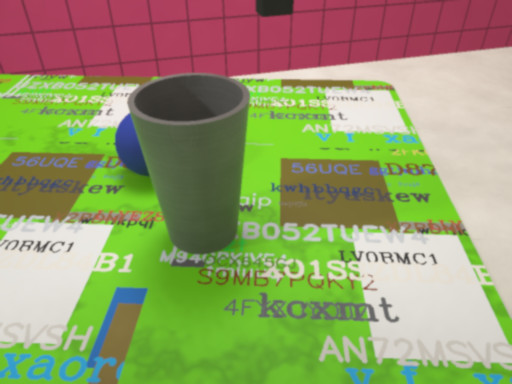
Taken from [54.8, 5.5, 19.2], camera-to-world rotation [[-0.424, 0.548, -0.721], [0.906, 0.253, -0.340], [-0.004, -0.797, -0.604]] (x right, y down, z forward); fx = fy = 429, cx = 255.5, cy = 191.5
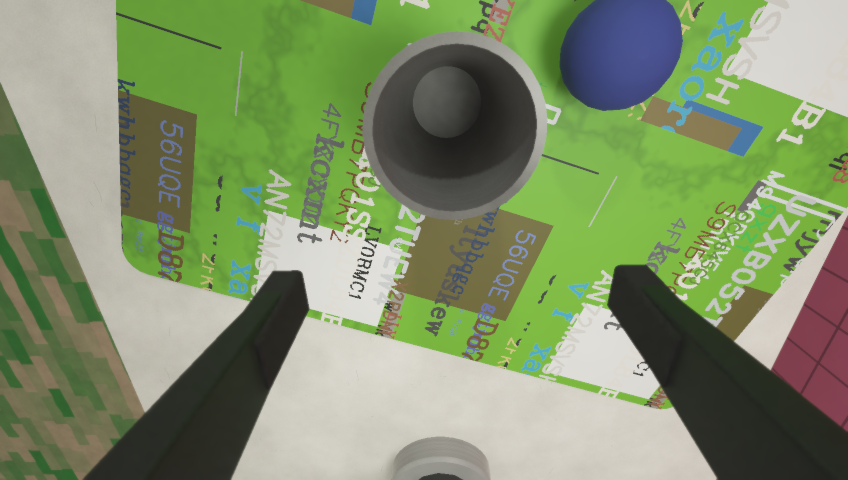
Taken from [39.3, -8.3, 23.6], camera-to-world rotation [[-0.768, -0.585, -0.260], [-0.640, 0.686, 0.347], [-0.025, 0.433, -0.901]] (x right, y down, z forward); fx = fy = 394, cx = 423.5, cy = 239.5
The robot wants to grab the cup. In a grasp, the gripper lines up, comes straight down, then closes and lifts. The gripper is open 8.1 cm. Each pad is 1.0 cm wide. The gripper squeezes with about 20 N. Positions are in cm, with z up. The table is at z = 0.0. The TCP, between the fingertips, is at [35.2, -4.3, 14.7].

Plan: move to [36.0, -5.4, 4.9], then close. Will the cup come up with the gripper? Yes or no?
Yes
